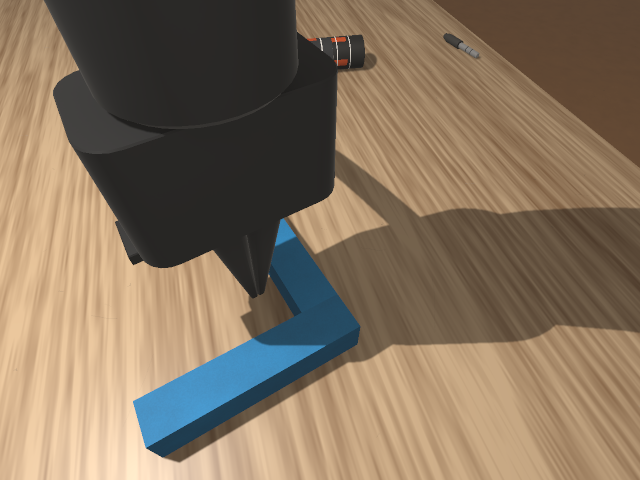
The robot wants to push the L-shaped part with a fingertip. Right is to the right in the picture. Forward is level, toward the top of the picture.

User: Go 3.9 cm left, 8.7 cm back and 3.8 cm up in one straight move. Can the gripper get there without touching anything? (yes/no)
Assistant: yes
